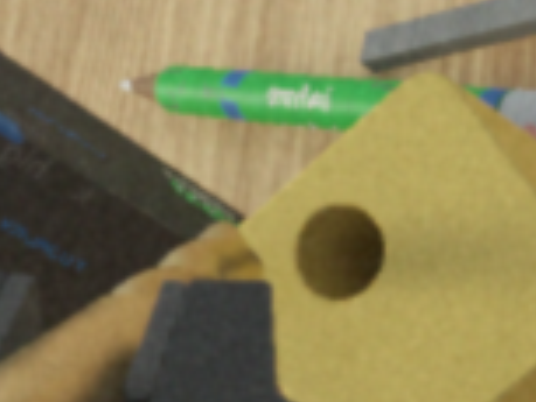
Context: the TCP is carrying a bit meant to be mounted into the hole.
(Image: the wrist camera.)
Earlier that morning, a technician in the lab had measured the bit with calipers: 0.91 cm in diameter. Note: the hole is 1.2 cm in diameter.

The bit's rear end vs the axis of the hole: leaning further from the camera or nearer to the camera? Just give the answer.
nearer
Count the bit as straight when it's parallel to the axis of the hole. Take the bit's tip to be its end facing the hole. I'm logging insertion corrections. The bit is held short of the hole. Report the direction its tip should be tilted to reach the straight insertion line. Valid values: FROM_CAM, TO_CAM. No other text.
TO_CAM
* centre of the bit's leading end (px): [235, 256]
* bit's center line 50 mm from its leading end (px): [149, 329]
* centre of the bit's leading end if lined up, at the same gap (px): [322, 246]
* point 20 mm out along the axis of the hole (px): [257, 226]
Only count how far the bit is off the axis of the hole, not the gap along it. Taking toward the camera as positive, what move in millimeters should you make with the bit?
11 mm
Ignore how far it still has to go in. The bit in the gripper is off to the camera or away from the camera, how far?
Away from the camera, 11 mm.
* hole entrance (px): [339, 251]
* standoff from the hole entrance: 5 mm
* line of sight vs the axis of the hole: 27 deg
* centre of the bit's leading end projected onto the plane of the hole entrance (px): [254, 261]
